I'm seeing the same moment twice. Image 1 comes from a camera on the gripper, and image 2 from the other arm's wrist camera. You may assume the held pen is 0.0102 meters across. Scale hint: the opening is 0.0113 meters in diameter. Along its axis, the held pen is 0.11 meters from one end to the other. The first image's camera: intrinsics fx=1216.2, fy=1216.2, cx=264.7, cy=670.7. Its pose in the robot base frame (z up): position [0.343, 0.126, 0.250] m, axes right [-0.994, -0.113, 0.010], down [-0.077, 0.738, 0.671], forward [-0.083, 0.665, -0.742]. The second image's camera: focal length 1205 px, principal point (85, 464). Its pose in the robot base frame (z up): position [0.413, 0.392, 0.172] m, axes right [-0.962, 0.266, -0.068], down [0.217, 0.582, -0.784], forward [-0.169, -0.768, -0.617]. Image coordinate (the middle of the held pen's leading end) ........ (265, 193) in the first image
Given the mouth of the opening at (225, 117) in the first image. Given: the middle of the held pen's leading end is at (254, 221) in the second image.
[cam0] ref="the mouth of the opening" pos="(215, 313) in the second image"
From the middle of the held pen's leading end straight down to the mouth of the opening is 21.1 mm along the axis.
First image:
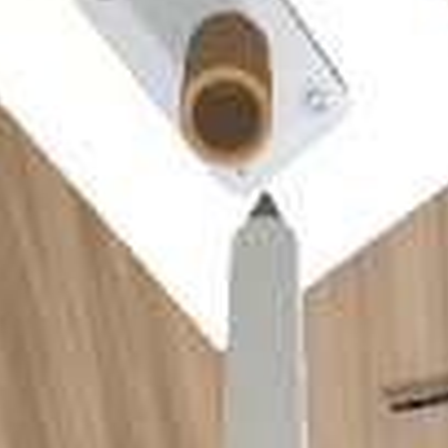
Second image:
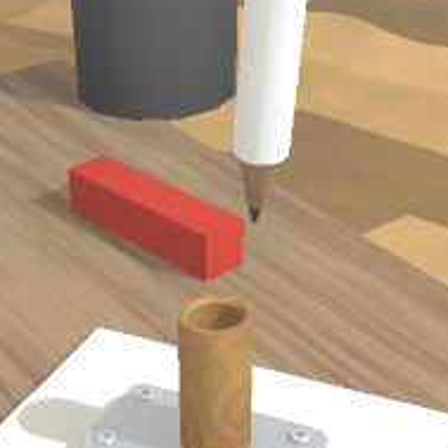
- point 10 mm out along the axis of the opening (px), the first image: (224, 138)
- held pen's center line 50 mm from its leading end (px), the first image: (265, 400)
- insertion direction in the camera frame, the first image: [-0.01, -0.67, 0.74]
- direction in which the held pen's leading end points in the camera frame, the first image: [0.00, -0.77, 0.63]
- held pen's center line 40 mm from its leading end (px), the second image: (273, 21)
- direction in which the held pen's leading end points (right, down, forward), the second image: [0.02, 0.69, 0.72]
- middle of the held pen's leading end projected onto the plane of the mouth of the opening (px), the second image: (252, 315)
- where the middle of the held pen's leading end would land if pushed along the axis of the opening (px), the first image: (263, 144)
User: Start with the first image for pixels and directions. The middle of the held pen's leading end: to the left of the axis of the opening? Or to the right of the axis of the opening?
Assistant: right
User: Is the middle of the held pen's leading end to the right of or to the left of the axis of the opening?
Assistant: right
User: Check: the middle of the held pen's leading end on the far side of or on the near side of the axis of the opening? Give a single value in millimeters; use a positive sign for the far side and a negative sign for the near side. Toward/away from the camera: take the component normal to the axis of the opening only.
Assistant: 4.2
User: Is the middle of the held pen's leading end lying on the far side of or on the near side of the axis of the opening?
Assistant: far side
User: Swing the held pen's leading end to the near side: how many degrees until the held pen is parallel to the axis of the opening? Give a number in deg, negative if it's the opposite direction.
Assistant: -9
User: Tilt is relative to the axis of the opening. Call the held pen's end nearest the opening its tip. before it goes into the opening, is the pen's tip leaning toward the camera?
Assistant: yes
